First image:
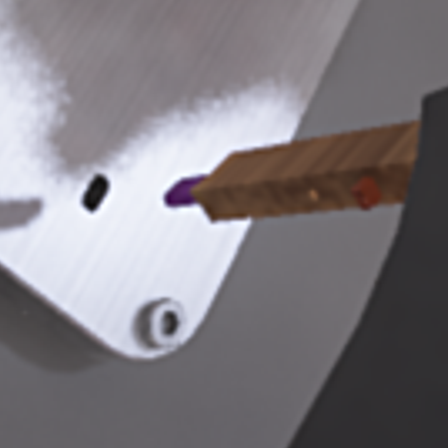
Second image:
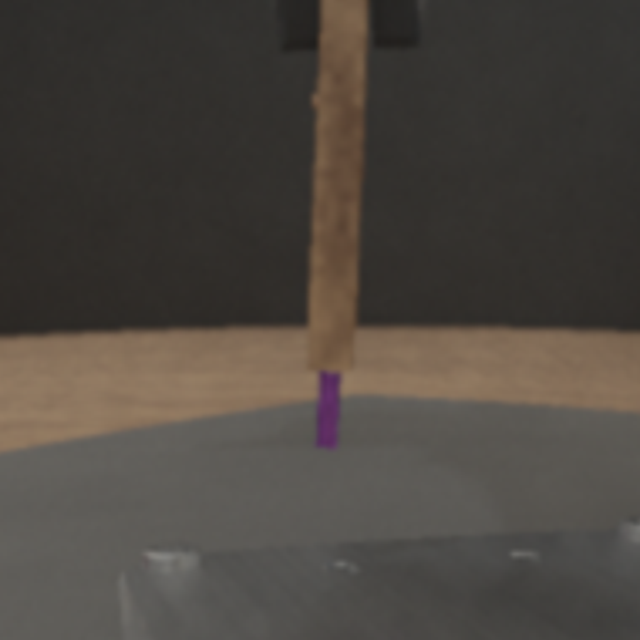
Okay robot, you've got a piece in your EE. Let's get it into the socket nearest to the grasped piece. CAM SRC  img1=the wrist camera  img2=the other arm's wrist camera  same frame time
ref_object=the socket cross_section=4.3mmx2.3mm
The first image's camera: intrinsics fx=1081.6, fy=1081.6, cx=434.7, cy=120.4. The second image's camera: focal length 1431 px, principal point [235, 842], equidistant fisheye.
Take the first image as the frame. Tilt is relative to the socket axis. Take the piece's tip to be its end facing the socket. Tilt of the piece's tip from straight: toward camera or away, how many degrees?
Away, 5°
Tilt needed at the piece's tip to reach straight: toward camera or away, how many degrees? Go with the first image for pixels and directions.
Toward, 5°
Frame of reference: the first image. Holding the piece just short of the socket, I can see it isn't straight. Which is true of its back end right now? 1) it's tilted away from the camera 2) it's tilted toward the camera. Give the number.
2
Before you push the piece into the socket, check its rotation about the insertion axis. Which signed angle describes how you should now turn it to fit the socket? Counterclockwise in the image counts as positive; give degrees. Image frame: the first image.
+16°
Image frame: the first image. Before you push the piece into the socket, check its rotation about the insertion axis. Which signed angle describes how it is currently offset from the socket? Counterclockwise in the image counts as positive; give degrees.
-16°
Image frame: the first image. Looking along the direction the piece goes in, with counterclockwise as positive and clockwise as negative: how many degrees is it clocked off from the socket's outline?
-16°
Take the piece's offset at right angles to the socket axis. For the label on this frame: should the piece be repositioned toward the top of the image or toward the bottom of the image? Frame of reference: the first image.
Top
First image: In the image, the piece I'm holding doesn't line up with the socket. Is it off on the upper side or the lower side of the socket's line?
lower
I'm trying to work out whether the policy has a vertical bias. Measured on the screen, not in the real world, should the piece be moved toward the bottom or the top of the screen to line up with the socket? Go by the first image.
Top
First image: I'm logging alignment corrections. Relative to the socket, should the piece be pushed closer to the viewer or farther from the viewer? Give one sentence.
It should be pushed closer to the viewer.
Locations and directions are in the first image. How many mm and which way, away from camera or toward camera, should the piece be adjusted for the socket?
0.8 mm toward the camera.
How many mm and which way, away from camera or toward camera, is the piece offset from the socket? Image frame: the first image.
0.8 mm away from the camera.
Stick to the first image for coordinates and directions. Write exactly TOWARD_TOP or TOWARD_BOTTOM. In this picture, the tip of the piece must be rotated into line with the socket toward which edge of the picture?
TOWARD_TOP
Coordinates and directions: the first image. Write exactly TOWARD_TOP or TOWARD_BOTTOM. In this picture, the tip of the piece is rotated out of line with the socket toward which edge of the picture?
TOWARD_BOTTOM
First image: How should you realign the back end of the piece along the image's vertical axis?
Tilt it down
